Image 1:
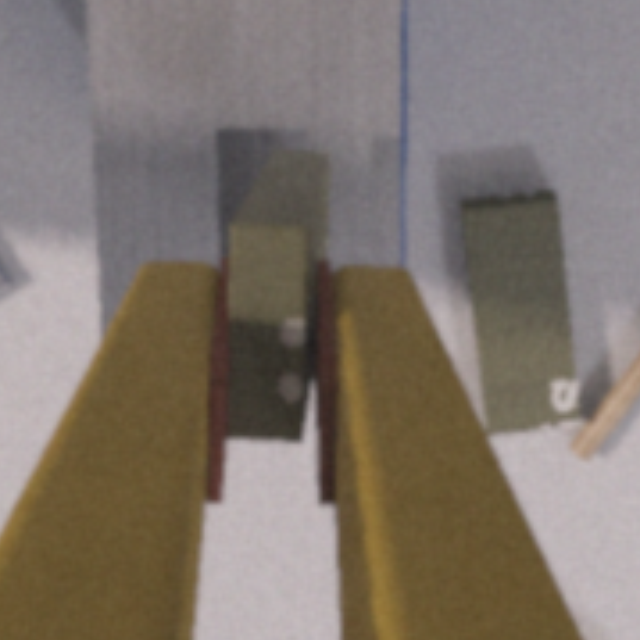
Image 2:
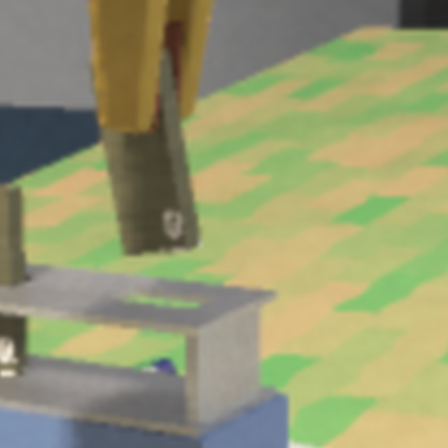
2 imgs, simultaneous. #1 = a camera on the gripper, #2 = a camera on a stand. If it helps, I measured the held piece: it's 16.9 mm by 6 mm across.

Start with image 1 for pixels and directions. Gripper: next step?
Tilt the held piece's back end 3° right and 9° away from the camera, pivoting on its tip. Turn it 2° counterclockwise, as seen from its back end. Move the held piece 0.0042 m left and 0.0027 m away from the camera. Then slide it straight in.

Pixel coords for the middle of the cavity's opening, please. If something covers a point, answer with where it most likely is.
(263, 218)

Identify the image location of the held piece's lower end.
(300, 228)

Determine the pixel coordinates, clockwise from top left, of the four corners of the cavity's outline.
(215, 128), (308, 127), (310, 306), (219, 307)

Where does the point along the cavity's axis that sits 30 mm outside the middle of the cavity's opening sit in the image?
(248, 327)

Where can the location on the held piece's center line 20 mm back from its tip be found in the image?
(287, 268)

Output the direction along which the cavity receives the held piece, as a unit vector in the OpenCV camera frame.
[0.02, -0.20, 0.98]

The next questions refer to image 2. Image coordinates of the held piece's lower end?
(162, 250)

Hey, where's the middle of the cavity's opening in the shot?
(162, 297)

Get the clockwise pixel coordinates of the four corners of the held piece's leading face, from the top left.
(123, 256), (138, 249), (202, 245), (187, 252)

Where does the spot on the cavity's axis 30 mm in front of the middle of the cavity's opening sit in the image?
(159, 162)

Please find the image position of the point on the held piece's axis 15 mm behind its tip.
(150, 184)

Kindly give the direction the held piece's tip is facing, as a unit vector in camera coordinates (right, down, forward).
[0.21, 0.93, 0.31]

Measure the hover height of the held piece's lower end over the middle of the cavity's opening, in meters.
0.0094

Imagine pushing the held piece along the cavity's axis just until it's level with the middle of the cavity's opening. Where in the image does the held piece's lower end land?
(163, 292)

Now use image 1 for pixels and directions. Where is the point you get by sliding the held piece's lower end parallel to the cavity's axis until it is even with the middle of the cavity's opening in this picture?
(301, 199)
